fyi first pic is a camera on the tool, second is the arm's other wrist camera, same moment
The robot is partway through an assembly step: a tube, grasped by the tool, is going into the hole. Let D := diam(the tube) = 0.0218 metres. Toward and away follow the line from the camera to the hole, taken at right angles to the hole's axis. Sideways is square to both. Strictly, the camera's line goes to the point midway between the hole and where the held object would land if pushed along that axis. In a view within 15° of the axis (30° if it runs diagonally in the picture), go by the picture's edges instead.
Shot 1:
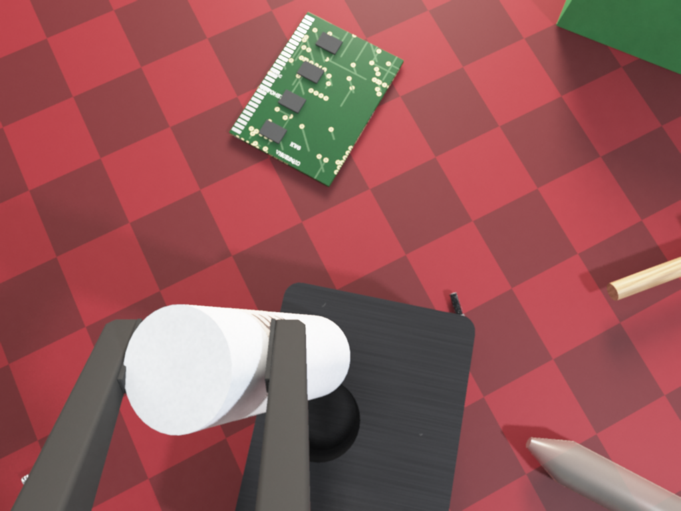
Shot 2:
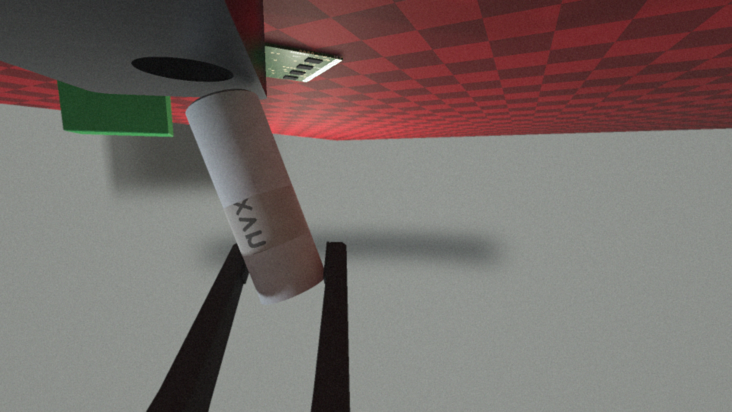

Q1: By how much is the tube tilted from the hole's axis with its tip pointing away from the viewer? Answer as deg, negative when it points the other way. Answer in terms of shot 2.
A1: +13
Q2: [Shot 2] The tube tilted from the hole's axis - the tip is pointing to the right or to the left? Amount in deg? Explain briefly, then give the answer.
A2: Tip at (222, 103)
50 mm back along its center line: (281, 253)
If it were straight, that would be at (231, 260)
The difference has a component of 46.2 px to the right
At about 3.25 px/mm, that's 46.2 / 3.25 = 14.2 mm
Its rear end leans asin(14.2 / 50) = 16° that way, so its tip points to the left
Answer: Left, 16°
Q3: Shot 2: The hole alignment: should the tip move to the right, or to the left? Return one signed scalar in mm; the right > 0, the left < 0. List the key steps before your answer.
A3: Tip at (222, 103), hole at (186, 71)
Gap along the axis ≈ 5.0 mm
Pushed straight in, it lands at (221, 86)
Its miss has a component of 34.5 px to the right
Scale that way ≈ 4.01 px/mm
Offset = 34.5 / 4.01 = 8.6 mm
Answer: -8.6
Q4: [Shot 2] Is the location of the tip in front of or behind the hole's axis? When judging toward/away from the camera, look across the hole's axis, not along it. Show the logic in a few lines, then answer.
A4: Tip at (222, 103), hole at (186, 71)
Gap along the axis ≈ 5.0 mm
Pushed straight in, it lands at (221, 86)
Its miss has a component of 11.9 px away from the viewer
Scale that way ≈ 0.81 px/mm
Offset = 11.9 / 0.81 = 14.7 mm
Answer: Behind
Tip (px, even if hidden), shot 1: (313, 356)
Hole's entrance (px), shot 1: (319, 419)
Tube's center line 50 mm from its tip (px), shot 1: (213, 365)
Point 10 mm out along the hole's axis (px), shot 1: (318, 422)
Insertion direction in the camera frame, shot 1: [-0.01, 0.22, 0.98]
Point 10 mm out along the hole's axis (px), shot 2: (189, 111)
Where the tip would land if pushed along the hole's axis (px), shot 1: (313, 356)
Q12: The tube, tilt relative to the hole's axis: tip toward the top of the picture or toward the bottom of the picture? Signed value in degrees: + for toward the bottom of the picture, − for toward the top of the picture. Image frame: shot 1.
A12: -4
